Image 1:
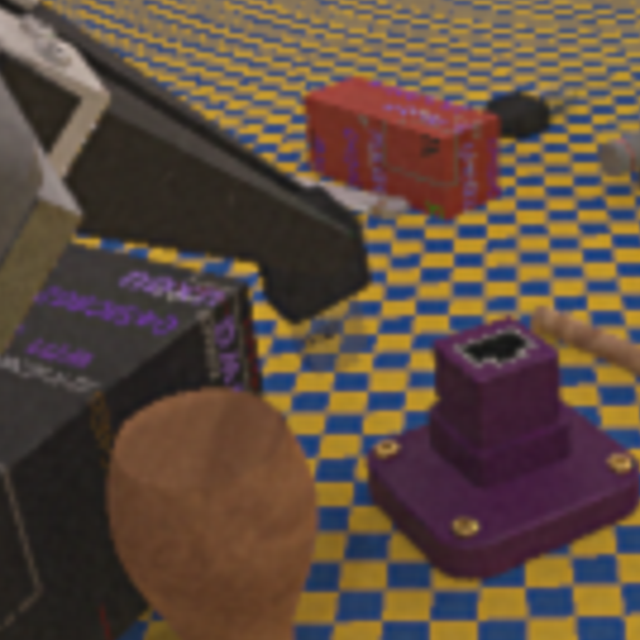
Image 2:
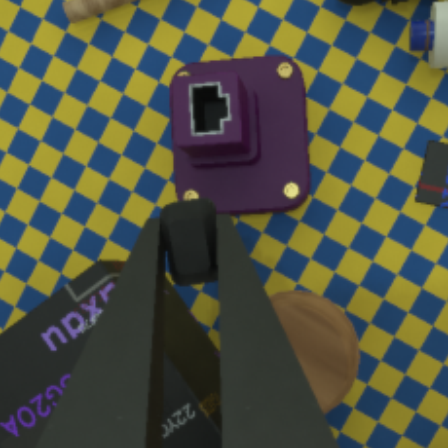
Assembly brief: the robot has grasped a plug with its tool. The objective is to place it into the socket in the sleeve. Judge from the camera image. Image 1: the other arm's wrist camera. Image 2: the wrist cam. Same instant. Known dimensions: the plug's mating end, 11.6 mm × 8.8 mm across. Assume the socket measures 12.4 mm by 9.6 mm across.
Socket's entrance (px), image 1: (495, 346)
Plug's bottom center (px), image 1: (333, 353)
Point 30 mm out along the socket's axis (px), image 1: (489, 206)
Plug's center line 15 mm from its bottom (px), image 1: (319, 291)
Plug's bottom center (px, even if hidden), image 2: (200, 232)
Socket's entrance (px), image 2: (206, 109)
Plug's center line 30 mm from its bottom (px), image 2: (191, 244)
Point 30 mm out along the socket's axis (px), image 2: (175, 73)
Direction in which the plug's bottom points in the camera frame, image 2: [-0.07, -0.19, 0.98]
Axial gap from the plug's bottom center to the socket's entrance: 9.1 mm
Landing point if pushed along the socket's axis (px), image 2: (207, 234)
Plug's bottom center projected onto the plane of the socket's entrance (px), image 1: (337, 395)

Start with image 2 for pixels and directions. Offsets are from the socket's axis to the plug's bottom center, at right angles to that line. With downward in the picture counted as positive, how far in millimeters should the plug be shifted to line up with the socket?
-33.7 mm

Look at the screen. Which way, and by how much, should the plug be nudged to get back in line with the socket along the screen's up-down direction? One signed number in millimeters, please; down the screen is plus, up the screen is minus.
-33.7 mm

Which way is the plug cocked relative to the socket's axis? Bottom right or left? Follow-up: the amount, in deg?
Left, 10°

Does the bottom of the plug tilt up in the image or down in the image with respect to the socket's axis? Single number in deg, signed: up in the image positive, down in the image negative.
9

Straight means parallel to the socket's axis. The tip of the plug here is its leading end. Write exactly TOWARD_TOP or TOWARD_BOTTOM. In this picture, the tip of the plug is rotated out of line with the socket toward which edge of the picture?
TOWARD_TOP

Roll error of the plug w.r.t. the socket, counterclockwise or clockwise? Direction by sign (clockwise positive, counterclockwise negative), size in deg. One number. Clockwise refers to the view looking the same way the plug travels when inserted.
-5

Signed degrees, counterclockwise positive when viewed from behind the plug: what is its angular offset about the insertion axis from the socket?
+5

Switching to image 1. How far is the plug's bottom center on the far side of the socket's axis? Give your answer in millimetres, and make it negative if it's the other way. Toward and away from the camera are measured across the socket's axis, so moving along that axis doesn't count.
-13.7

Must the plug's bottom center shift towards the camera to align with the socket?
No
